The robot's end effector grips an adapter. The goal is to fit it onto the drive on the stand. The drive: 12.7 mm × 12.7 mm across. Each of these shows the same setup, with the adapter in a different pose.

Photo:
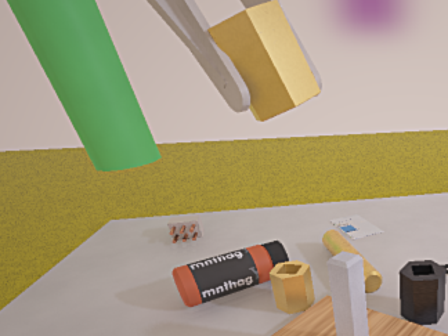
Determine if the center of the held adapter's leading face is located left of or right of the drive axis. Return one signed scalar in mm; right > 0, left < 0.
-14.3

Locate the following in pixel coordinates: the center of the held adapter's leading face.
(288, 107)

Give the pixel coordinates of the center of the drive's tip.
(344, 256)

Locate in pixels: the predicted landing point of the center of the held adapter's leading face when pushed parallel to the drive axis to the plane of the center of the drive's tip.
(315, 278)

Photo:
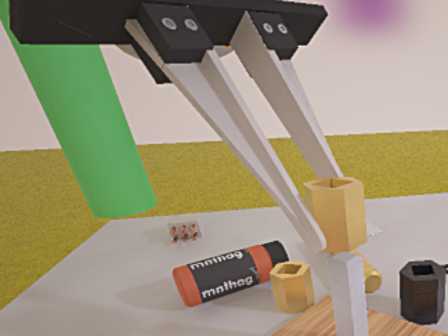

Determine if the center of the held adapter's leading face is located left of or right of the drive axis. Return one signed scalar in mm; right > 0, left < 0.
-1.7

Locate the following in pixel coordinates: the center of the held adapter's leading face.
(339, 242)

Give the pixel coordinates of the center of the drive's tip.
(344, 256)

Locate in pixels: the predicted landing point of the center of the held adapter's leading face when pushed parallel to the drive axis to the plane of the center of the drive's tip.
(341, 261)

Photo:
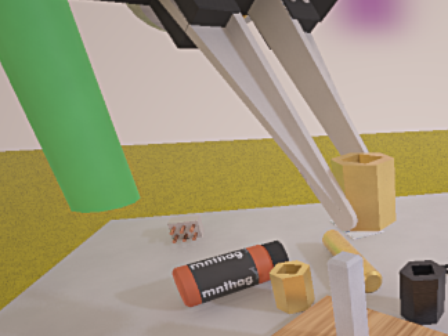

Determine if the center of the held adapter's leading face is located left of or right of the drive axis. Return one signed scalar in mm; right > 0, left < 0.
+11.5

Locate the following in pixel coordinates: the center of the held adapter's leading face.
(366, 221)

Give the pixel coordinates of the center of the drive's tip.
(344, 256)

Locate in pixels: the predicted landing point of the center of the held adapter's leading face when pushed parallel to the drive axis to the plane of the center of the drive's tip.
(369, 262)

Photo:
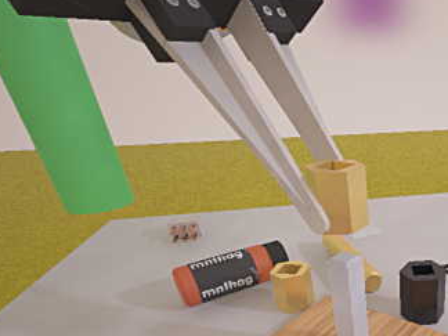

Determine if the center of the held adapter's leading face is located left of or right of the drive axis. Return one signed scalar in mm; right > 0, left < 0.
0.0

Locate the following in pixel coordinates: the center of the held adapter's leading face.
(341, 225)

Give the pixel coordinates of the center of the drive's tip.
(344, 256)

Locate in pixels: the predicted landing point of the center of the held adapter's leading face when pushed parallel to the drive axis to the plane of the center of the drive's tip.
(344, 256)

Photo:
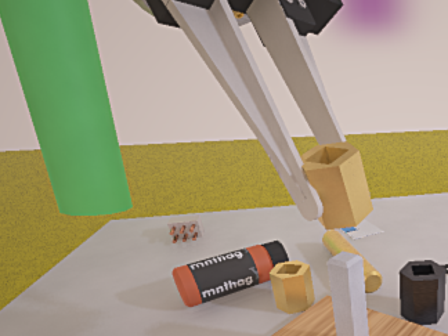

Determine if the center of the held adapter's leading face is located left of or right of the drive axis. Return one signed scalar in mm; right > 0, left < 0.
+2.1

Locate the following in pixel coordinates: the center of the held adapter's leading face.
(344, 214)

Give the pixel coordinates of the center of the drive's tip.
(344, 256)

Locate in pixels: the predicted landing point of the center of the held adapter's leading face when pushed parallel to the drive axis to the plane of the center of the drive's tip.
(349, 262)

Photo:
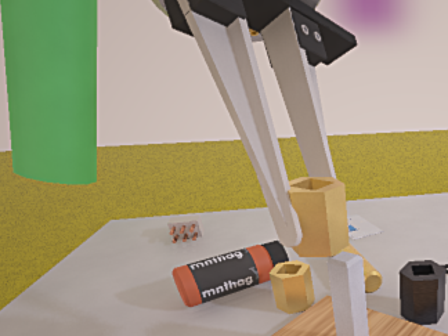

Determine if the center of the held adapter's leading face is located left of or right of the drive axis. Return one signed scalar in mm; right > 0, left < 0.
-10.4

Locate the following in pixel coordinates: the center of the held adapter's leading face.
(319, 246)

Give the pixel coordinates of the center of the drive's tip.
(344, 256)

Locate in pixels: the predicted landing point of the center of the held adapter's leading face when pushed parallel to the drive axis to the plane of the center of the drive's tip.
(323, 270)

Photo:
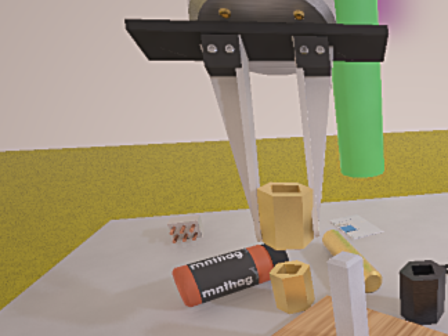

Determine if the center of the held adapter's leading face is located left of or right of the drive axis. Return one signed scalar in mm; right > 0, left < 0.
-25.9

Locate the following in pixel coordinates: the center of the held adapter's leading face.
(288, 240)

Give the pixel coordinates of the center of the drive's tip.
(344, 256)

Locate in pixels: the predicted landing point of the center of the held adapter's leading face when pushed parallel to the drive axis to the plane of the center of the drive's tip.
(288, 243)

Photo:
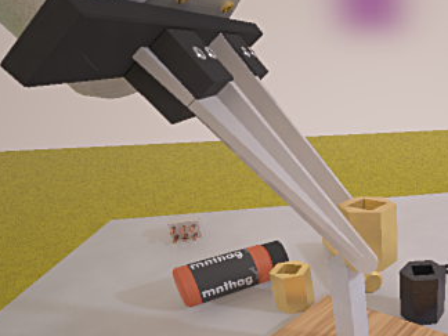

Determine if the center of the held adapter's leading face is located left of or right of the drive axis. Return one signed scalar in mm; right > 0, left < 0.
+11.7

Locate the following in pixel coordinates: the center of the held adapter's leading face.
(369, 261)

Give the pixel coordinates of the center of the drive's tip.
(344, 256)

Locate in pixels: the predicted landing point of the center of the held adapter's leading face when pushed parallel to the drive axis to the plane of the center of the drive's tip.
(370, 262)
